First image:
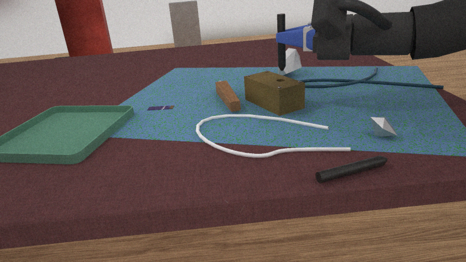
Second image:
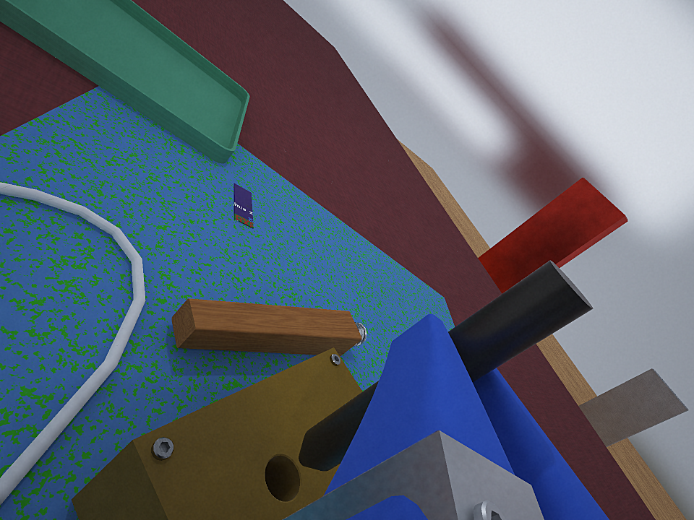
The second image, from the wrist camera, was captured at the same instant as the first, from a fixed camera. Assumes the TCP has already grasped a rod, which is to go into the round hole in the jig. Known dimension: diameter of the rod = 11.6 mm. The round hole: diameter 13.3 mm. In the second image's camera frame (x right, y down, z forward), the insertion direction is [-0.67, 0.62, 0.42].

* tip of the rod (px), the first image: x=282, y=70
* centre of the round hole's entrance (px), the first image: x=280, y=80
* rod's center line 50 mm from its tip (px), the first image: x=281, y=37
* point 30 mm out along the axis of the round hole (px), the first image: x=280, y=61
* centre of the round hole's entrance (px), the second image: x=283, y=477
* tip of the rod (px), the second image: x=304, y=459
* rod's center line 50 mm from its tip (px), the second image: x=441, y=369
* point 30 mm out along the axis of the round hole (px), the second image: x=348, y=435
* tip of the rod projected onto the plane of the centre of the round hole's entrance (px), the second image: x=268, y=482
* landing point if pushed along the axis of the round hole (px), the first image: x=282, y=81

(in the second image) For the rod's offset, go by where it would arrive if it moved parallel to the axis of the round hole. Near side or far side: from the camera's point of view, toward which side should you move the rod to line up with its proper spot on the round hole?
Far side

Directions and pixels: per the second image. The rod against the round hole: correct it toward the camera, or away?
away

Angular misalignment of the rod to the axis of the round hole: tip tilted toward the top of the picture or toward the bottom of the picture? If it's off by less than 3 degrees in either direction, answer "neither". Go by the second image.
neither

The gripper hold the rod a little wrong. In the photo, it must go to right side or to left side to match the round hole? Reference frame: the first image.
Left side

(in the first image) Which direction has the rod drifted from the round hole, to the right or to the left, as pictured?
It has drifted to the right.
